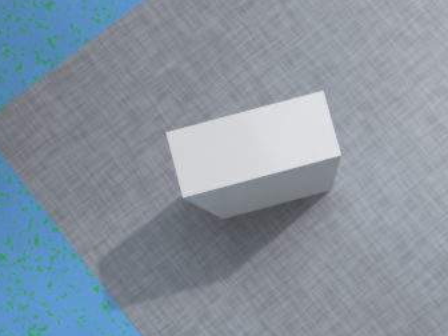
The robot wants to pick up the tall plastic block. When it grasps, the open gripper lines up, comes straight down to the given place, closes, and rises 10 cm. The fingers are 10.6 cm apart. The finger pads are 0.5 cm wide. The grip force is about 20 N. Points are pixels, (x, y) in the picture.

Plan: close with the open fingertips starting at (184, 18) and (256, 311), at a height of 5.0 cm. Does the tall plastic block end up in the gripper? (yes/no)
yes
